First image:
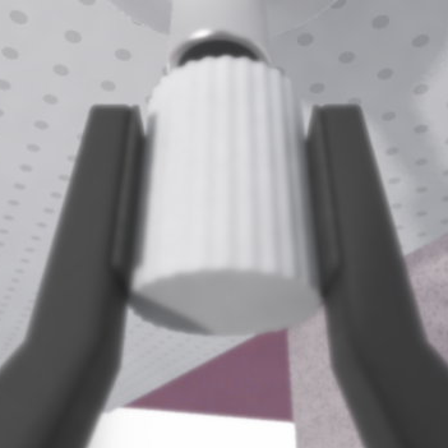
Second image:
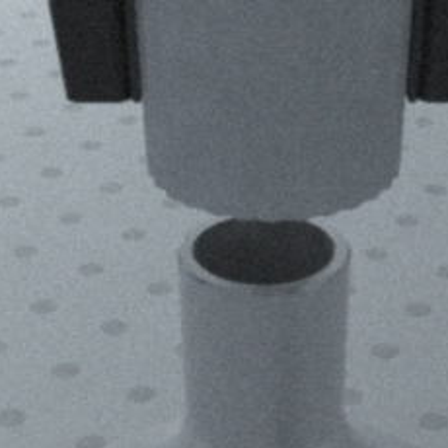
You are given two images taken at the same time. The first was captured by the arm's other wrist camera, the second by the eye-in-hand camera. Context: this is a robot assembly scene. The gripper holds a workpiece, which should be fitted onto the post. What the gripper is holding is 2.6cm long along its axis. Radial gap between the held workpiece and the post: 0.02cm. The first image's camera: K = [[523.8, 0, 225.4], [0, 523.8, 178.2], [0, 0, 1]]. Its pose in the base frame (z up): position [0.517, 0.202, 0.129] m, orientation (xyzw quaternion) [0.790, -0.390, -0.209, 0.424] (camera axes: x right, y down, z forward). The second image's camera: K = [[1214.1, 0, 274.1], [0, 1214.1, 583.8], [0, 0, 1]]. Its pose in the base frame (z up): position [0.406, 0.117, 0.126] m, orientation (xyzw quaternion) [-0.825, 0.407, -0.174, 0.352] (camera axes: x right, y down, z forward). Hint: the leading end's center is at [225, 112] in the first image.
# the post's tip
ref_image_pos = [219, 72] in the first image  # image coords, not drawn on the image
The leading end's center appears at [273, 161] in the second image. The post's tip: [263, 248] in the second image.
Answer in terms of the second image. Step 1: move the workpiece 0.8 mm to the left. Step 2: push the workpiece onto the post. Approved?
Yes. It's already straight, so go ahead.

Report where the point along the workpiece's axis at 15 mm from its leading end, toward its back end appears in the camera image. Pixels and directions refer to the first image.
[225, 215]

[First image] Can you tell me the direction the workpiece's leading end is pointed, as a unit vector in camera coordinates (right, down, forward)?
[0.00, -0.83, 0.55]

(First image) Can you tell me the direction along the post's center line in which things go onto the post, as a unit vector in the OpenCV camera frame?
[0.00, -0.83, 0.55]

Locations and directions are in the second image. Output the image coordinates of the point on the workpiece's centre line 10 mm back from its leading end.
[273, 24]

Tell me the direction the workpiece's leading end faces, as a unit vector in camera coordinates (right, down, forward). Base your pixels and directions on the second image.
[0.00, 0.72, 0.69]

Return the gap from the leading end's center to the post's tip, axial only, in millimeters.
7.2

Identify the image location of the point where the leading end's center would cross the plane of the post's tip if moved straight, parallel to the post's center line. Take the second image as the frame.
[273, 247]

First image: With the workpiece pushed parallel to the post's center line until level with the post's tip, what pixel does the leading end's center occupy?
[225, 72]
